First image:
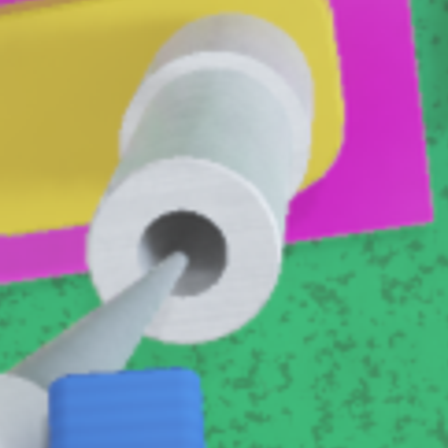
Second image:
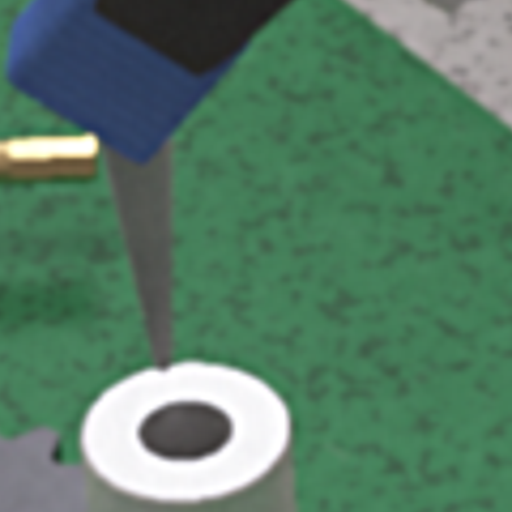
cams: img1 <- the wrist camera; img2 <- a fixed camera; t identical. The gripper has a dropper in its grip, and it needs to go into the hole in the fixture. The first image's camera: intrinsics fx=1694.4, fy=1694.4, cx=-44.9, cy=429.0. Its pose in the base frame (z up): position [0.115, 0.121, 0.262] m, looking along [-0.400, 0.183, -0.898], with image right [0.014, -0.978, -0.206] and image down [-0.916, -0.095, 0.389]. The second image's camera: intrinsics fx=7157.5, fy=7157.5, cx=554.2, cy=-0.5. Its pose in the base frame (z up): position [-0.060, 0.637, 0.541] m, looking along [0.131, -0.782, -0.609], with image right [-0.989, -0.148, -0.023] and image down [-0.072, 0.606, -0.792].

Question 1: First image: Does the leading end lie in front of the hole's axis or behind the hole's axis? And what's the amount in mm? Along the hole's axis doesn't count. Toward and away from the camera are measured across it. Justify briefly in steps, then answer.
The first image: leading end at (178, 260), hole at (182, 254)
The second image: leading end at (163, 366), hole at (185, 430)
Let g be the gap along the axis, d the offset away from the first image's camera, and s the offset to the right in the first image
s ≈ -0.2 mm
In the first image it looks 0.8 mm out along the axis: 0.31 g + 0.95 d = 0.8
In the second image it looks 6.3 mm out along the axis: 0.76 g - 0.28 d + 0.59 s = 6.3
Solving: g = 7.8 mm, d = -1.7 mm
Final answer: 1.7 mm in front
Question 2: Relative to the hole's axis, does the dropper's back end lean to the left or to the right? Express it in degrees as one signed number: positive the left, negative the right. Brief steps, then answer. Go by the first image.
Leading end at (178, 260)
30 mm back along its center line: (79, 366)
If it were straight, that would be at (146, 369)
The difference has a component of 65.5 px to the left
At about 12.06 px/mm, that's 65.5 / 12.06 = 5.4 mm
Its back end leans asin(5.4 / 30) = 10° that way, so its leading end points to the right
Final answer: 10
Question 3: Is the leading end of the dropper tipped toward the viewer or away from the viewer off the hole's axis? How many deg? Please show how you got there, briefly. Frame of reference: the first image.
Leading end at (178, 260)
30 mm back along its center line: (79, 366)
If it were straight, that would be at (146, 369)
The difference has a component of 17.6 px away from the viewer
At about 11.16 px/mm, that's 17.6 / 11.16 = 1.6 mm
Its back end leans asin(1.6 / 30) = 3° that way, so its leading end points toward the viewer
Final answer: 3 degrees toward
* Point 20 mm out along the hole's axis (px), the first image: (164, 317)
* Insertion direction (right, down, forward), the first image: [0.21, -0.39, 0.90]
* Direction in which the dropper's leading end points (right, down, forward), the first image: [0.39, -0.38, 0.84]
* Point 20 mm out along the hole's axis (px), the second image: (174, 269)
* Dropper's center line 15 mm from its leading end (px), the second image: (151, 265)
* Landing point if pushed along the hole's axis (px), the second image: (168, 428)
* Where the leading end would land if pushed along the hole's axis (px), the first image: (185, 238)
